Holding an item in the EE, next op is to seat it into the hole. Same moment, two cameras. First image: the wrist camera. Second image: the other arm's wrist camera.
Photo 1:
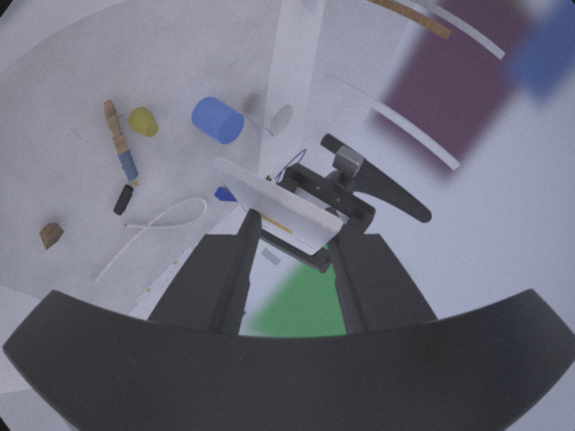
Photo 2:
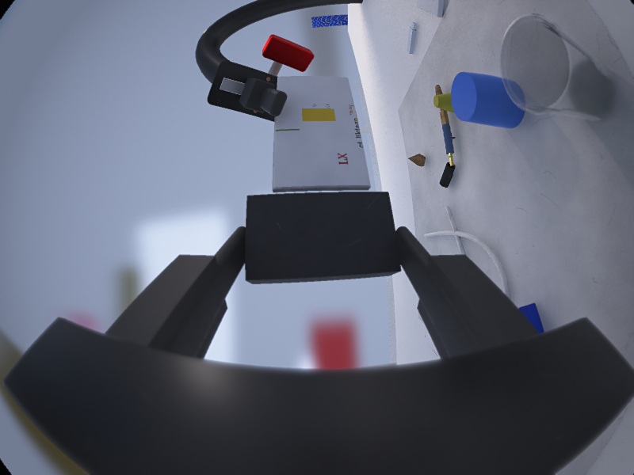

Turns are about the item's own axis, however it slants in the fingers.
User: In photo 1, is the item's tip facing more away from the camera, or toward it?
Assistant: away
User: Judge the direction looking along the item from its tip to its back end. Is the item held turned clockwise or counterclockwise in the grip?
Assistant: counterclockwise
